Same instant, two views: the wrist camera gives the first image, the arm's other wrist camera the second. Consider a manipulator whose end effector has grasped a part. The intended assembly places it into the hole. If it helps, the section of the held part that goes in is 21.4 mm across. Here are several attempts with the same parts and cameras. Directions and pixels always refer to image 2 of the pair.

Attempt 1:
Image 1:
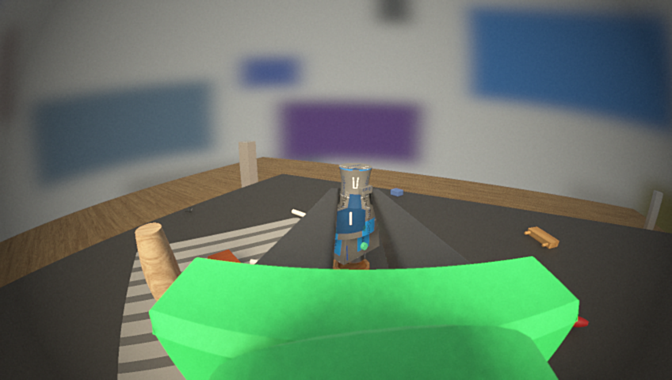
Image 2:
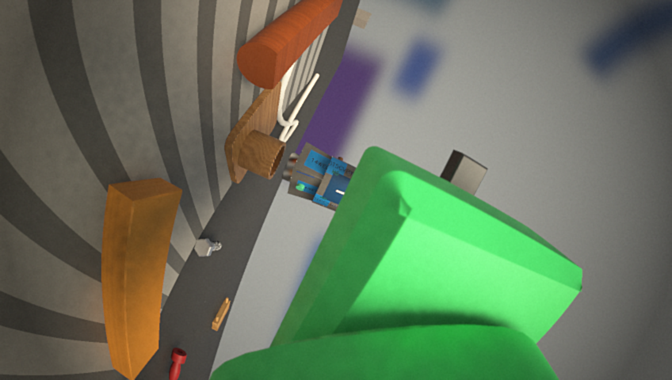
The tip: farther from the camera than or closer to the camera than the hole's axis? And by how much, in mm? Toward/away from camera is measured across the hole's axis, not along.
0 mm
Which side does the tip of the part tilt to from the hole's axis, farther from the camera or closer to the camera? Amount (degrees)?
0°
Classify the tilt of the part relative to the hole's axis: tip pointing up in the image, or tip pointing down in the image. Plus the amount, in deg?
0°
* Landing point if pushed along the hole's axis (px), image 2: (277, 161)

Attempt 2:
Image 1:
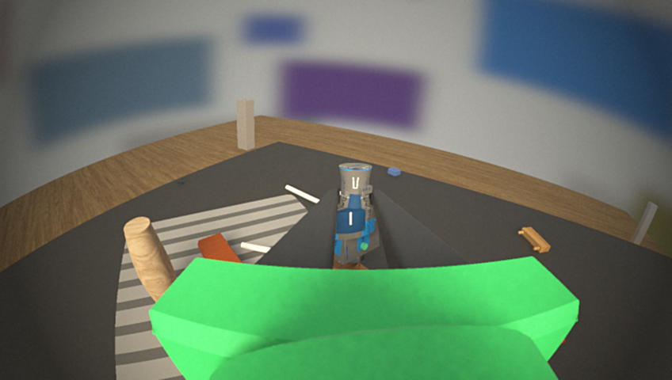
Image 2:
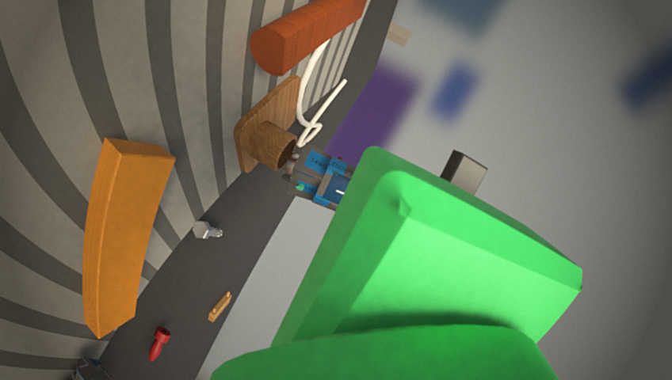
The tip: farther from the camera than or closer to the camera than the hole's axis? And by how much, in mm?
Farther, 2 mm
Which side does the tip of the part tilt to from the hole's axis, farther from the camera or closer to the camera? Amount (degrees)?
Closer, 7°
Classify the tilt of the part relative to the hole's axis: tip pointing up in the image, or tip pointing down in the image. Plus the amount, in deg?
Down, 7°
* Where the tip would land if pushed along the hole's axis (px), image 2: (282, 162)
